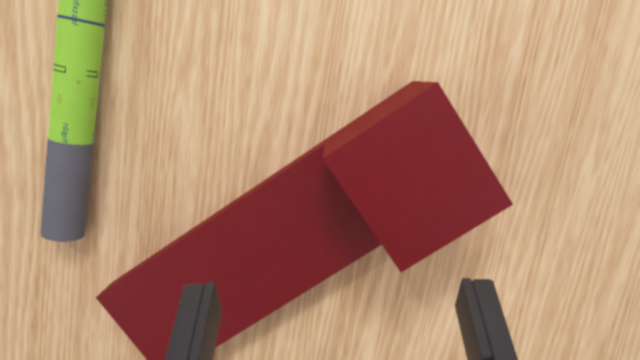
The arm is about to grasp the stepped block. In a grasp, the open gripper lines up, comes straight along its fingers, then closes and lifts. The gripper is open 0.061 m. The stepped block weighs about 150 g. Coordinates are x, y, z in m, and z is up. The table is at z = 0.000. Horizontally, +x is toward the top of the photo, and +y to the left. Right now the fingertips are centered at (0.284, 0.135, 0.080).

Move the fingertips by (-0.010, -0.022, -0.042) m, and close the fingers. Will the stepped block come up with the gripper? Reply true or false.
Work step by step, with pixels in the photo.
Open fingertips: (310, 268) and (487, 265)
Their height above the table: 0.038 m
Way in: clear.
The fingers overlap it by 0.004 m from their tips.
They meet a corner or a slope.
That's too steep for friction to hold.
Answer: false
